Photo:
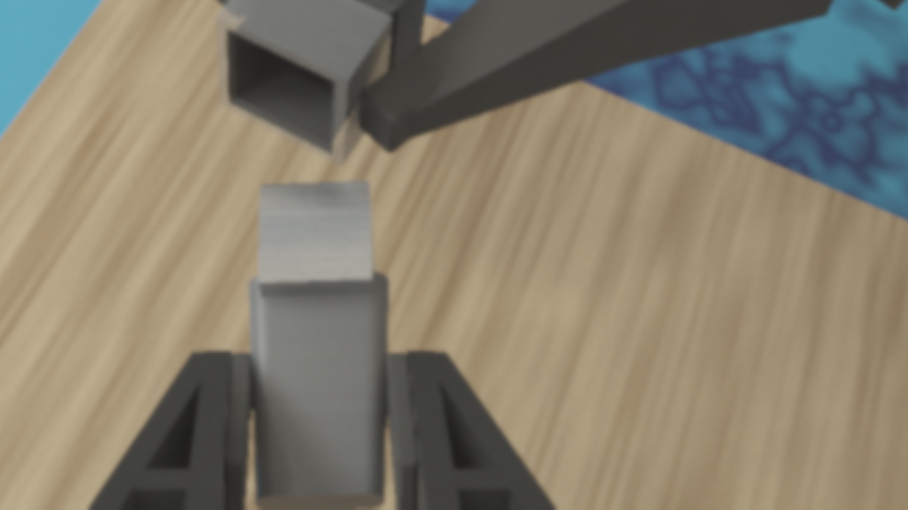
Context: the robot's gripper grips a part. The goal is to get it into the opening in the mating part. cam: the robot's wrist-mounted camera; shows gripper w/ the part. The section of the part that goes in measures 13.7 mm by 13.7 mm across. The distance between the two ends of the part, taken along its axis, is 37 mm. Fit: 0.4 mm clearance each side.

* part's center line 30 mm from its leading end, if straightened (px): [189, 399]

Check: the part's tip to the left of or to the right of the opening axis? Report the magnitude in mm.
right, 12.4 mm
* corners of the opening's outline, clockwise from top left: [231, 34], [331, 83], [327, 149], [233, 101]
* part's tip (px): [318, 207]

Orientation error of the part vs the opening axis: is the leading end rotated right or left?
left

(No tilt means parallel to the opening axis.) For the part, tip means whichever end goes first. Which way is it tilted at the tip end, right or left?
left
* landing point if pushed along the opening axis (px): [345, 168]
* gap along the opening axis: 6.9 mm
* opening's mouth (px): [280, 92]

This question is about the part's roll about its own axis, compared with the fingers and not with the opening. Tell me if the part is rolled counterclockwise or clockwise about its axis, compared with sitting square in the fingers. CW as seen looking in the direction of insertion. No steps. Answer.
counterclockwise
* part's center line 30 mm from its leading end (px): [319, 440]
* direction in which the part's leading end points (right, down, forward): [0.00, -0.76, 0.65]

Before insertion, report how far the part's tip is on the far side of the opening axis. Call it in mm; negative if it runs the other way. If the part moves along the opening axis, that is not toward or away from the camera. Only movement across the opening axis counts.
+6.1

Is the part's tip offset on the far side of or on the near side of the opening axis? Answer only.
far side
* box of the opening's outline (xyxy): [231, 34, 331, 149]
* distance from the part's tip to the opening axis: 13.8 mm
